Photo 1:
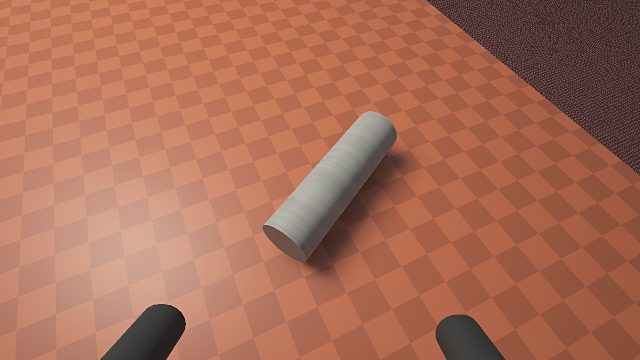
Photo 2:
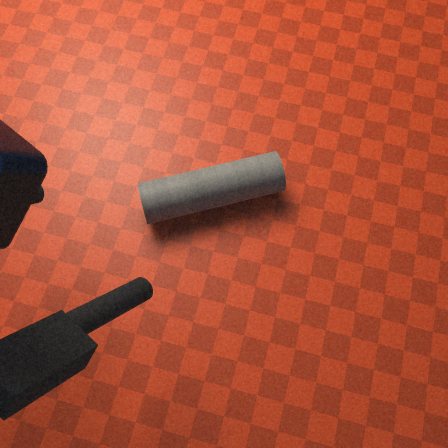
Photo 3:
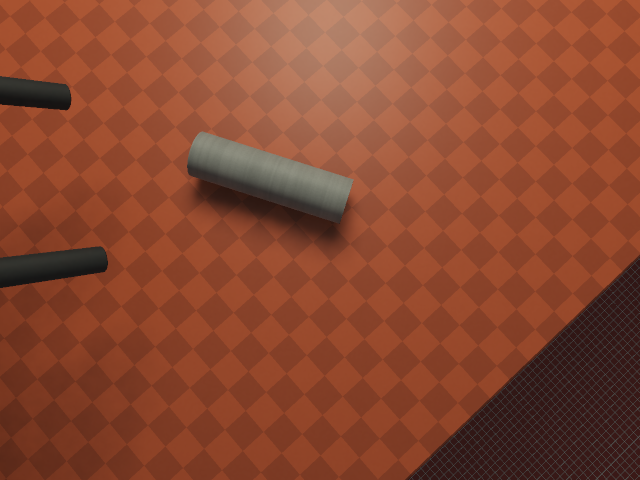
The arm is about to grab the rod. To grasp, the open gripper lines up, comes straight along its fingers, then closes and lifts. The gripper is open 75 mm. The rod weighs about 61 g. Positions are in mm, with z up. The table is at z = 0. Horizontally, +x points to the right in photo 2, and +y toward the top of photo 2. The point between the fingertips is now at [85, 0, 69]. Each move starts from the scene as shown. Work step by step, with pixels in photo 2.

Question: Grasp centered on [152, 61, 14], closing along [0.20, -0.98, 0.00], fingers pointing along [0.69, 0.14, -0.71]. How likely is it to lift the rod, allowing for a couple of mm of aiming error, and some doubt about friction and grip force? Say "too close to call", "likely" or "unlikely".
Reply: Open fingertips: [199, 143] and [219, 236]
Their height above the table: 14 mm
Way in: clear.
The fingers overlap it by 28 mm from their tips.
Width at the pads: 28 mm
Once gripped, the pads press on it about 5° from head-on.
Weight: about 61 g
Center of mass: [211, 187]
The pads can hold that.
Answer: likely

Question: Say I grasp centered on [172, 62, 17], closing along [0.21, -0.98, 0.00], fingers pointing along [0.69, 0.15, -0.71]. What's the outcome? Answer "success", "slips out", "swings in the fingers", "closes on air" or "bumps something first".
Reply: Open fingertips: [226, 140] and [249, 233]
Their height above the table: 17 mm
Way in: clear.
The fingers overlap it by 23 mm from their tips.
Width at the pads: 28 mm
Once gripped, the pads press on it about 15° from head-on.
Weight: about 61 g
Center of mass: [211, 187]
The pads can hold that.
Answer: success

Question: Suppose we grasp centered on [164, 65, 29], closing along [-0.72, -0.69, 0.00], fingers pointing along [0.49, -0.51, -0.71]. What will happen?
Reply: Open fingertips: [185, 207] and [264, 141]
Their height above the table: 29 mm
Way in: clear.
The fingers overlap it by 7 mm from their tips.
They meet a corner or a slope.
That's too steep for friction to hold.
Answer: It slips out as the fingers close.

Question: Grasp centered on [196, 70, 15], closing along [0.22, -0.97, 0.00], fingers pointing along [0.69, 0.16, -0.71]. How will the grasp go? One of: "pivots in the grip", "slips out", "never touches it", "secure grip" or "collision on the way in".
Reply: Open fingertips: [258, 133] and [285, 223]
Their height above the table: 15 mm
Way in: clear.
The fingers overlap it by 26 mm from their tips.
Width at the pads: 28 mm
Once gripped, the pads press on it about 5° from head-on.
Weight: about 61 g
Center of mass: [211, 187]
The pads can hold that.
Answer: secure grip

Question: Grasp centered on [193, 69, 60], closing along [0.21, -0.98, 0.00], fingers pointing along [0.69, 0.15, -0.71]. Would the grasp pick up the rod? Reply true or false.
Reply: Open fingertips: [259, 95] and [287, 195]
Their height above the table: 60 mm
Way in: clear.
Between the pads: nothing. They close 37 mm to the side of it.
Answer: false

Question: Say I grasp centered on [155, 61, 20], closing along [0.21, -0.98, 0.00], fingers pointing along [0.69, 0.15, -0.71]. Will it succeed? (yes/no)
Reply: Open fingertips: [203, 139] and [224, 232]
Their height above the table: 20 mm
Way in: clear.
The fingers overlap it by 19 mm from their tips.
Width at the pads: 26 mm
Once gripped, the pads press on it about 15° from head-on.
Weight: about 61 g
Center of mass: [211, 187]
The pads can hold that.
Answer: yes
